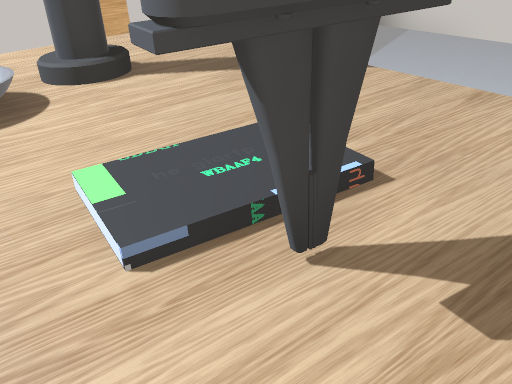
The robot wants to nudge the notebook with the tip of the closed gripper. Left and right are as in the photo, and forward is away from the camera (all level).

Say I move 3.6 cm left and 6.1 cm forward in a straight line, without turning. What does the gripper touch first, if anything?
The notebook
